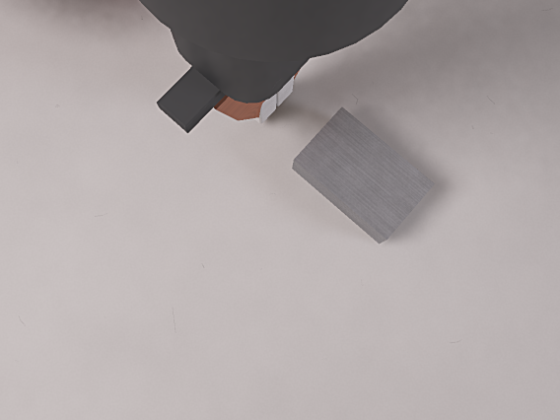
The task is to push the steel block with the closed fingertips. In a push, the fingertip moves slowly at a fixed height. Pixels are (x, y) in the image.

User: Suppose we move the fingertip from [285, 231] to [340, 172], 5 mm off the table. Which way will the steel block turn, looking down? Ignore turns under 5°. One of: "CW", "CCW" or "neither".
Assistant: CW
